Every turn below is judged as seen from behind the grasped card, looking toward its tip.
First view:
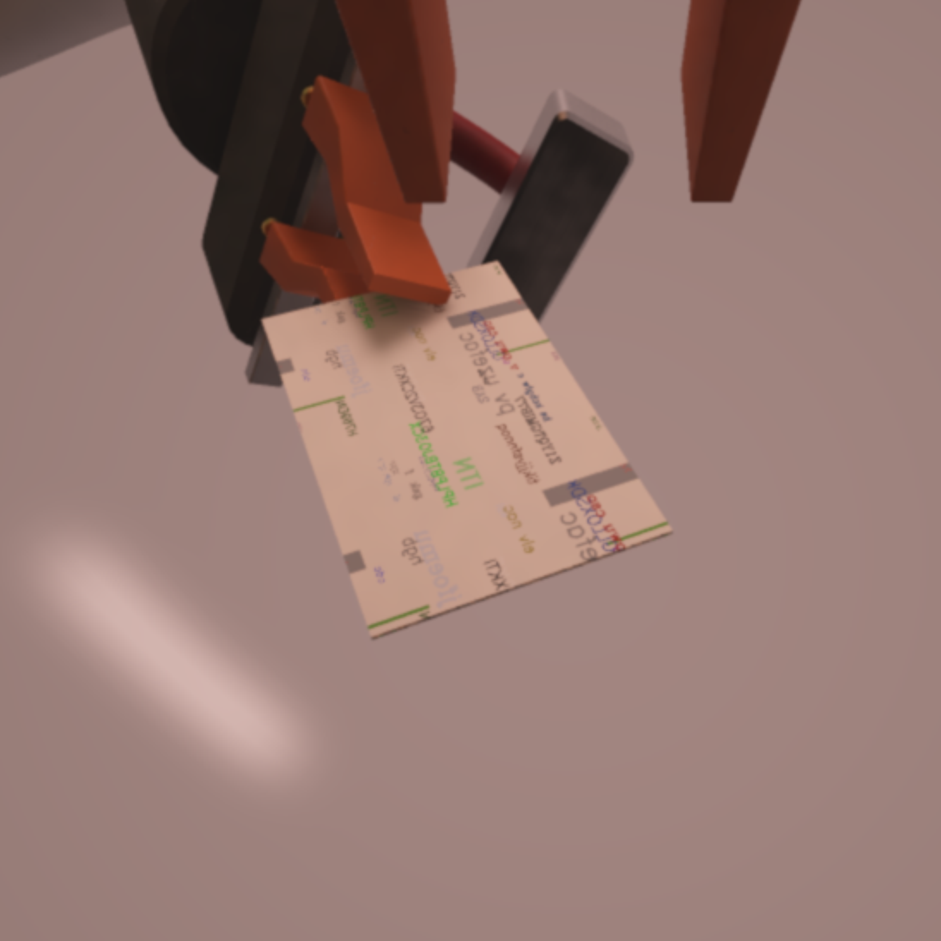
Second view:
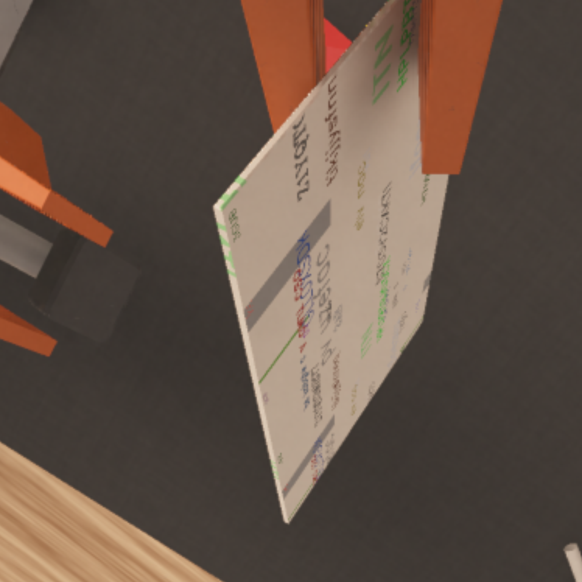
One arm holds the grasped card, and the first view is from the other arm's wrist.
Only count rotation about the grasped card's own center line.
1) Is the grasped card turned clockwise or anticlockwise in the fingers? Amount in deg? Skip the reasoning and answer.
clockwise, 30 deg
